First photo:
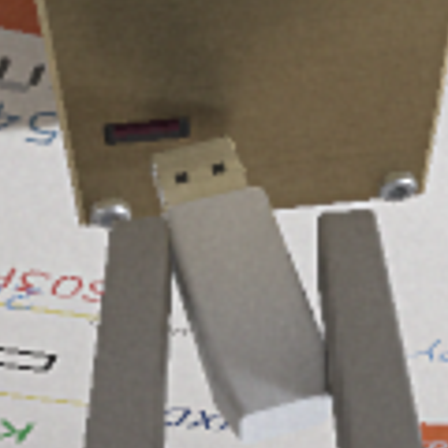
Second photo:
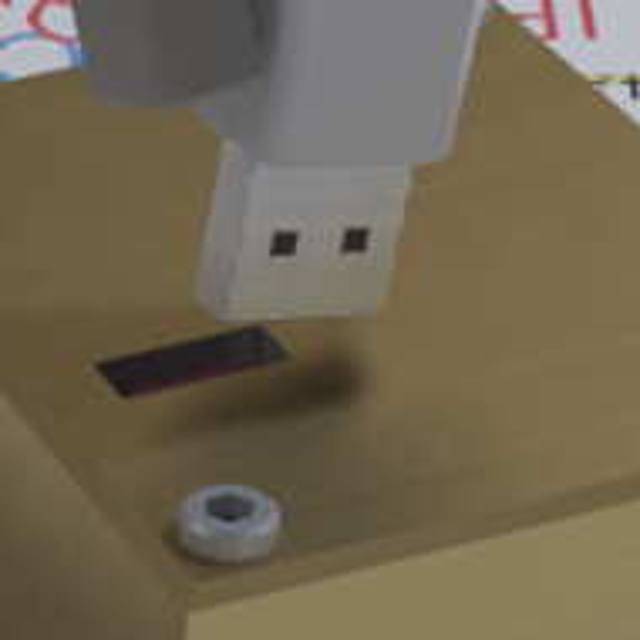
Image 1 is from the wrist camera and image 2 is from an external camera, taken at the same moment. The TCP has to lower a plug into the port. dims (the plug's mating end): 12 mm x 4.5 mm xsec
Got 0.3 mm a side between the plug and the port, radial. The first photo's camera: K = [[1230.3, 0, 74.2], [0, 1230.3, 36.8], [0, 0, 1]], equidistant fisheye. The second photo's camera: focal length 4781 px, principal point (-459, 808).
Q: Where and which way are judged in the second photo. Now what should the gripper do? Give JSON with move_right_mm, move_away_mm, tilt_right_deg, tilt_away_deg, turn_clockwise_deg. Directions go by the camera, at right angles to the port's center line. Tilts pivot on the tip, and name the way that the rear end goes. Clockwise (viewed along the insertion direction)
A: {"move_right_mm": -6.1, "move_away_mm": -1.4, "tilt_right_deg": -8, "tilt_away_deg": -8, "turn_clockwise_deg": 0}

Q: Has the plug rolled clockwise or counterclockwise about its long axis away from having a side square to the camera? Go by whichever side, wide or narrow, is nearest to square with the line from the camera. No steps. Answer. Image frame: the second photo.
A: counterclockwise
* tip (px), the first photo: (190, 154)
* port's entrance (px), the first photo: (146, 131)
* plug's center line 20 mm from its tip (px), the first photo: (229, 262)
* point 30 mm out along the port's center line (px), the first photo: (159, 312)
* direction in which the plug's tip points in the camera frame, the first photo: [-0.20, -0.66, 0.72]
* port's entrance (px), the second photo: (192, 361)
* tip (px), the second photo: (287, 307)
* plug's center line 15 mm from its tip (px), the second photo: (330, 95)
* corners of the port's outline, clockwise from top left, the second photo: (90, 363), (260, 323), (294, 359), (123, 400)
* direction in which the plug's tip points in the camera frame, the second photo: [-0.11, 0.86, 0.49]
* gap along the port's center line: 3.6 mm
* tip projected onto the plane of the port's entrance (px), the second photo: (285, 353)
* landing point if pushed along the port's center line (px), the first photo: (188, 134)
